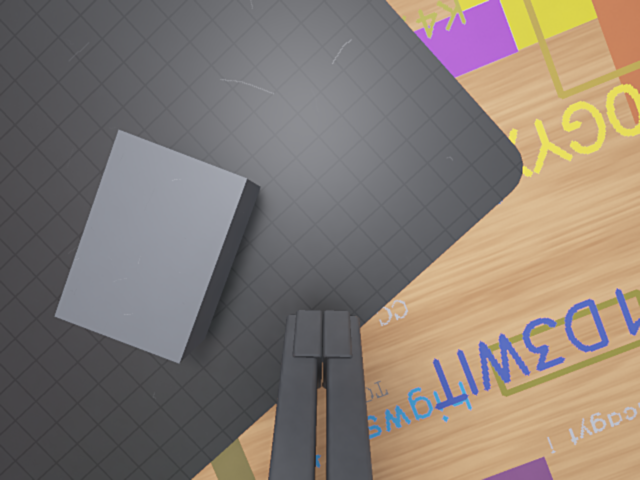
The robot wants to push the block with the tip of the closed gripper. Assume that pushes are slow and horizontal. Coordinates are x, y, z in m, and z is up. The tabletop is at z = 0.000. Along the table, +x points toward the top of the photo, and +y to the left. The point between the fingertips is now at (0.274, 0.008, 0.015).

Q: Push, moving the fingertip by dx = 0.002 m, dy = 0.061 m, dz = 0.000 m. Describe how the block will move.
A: It slides, and turns clockwise by about 35° (seen from above).
